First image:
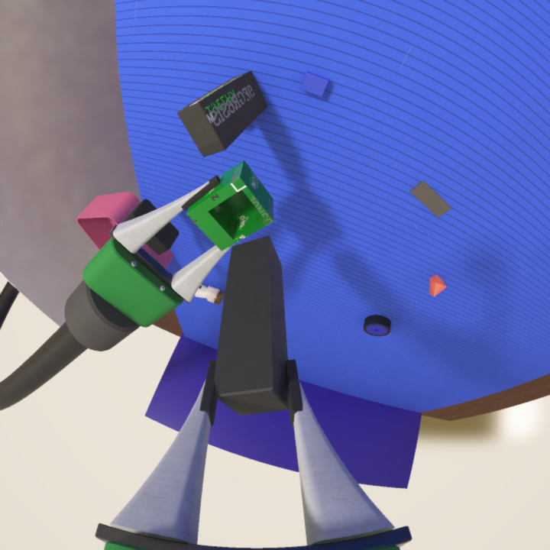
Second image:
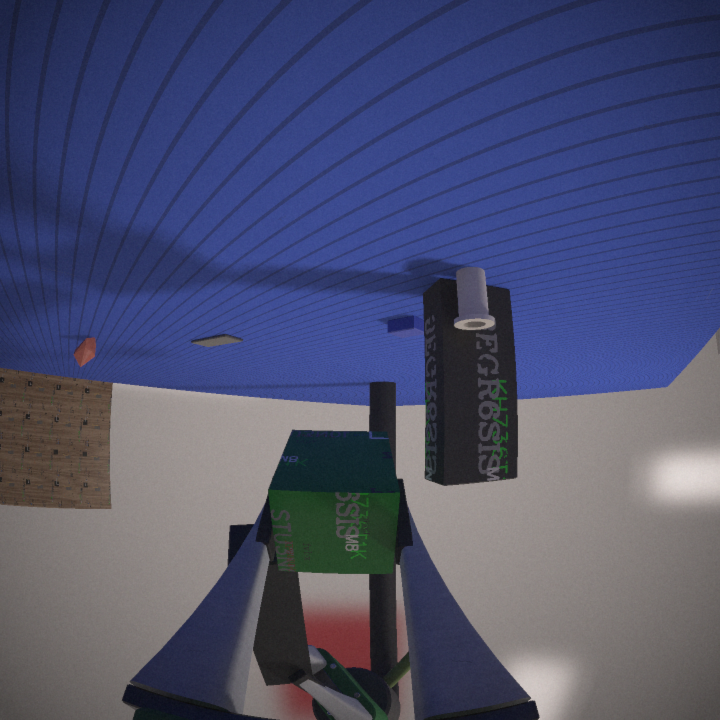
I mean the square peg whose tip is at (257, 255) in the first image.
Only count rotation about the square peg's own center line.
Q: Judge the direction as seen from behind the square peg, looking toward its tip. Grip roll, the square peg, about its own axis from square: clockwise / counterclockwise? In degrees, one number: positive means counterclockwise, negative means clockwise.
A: 19.5
